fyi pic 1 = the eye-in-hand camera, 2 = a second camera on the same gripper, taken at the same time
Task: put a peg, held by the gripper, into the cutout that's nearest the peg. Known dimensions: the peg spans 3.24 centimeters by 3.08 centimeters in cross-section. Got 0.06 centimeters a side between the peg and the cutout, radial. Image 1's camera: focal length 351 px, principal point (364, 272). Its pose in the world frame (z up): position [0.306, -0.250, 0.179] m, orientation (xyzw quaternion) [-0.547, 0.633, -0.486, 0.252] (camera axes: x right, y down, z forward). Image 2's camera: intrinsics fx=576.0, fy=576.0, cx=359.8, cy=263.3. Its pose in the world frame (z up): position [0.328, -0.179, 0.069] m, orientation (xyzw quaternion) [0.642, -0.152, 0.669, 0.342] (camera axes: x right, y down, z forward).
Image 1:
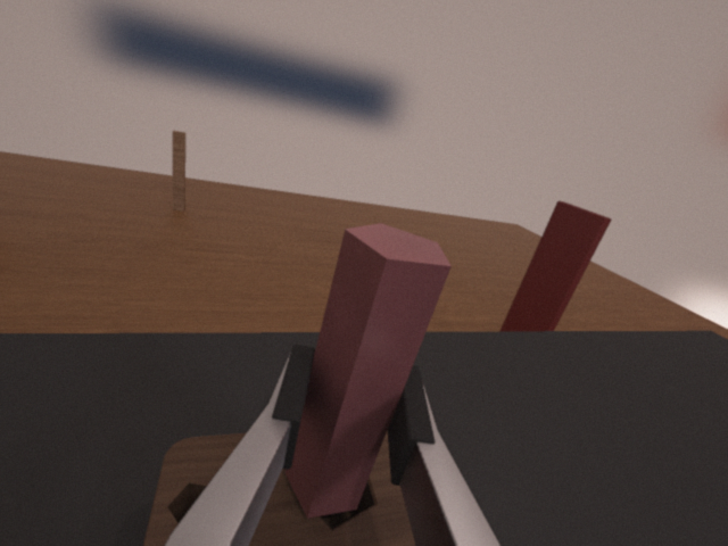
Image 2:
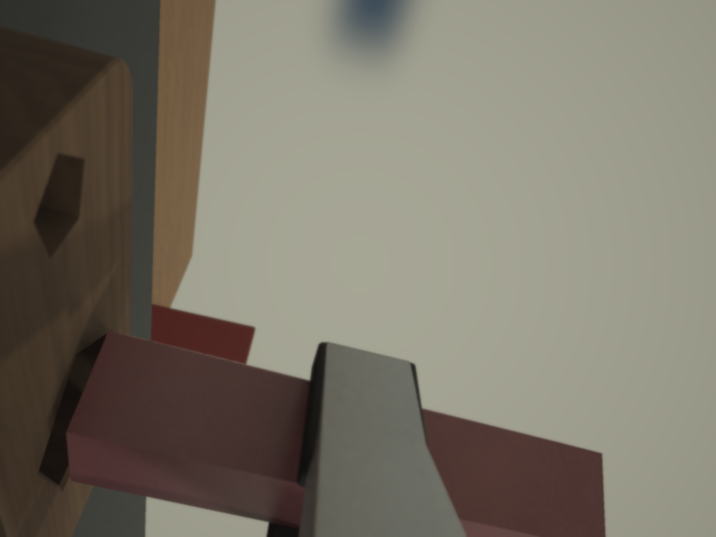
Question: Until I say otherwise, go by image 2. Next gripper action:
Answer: Turn the peg 16° counterclockwise, as seen from its rear end. Move the peg 3 mm down in the image and 5 mm away from the camera. Then guide it straight in.
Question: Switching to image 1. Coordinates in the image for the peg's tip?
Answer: (325, 479)
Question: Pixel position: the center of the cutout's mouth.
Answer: (337, 483)
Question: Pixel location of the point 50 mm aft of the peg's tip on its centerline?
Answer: (353, 391)
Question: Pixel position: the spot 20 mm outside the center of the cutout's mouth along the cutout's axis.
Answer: (346, 452)
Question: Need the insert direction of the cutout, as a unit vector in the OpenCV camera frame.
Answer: [-0.21, 0.89, 0.40]
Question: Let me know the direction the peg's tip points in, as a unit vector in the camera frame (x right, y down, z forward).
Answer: [-0.25, 0.88, 0.40]
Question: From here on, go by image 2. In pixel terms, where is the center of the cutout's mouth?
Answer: (80, 409)
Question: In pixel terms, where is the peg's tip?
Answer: (98, 397)
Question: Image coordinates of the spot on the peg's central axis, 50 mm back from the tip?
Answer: (327, 450)
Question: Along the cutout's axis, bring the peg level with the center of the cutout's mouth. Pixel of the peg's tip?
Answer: (78, 393)
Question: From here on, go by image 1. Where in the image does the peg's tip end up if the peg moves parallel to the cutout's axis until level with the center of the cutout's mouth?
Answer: (323, 486)
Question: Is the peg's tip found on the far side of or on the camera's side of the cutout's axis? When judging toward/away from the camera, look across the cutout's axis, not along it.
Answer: camera's side
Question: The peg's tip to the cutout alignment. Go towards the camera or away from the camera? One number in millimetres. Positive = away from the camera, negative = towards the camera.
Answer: 3
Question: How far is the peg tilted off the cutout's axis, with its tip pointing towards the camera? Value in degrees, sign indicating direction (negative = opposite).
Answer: 0
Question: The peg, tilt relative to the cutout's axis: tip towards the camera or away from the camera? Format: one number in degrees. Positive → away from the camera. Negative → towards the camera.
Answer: 0
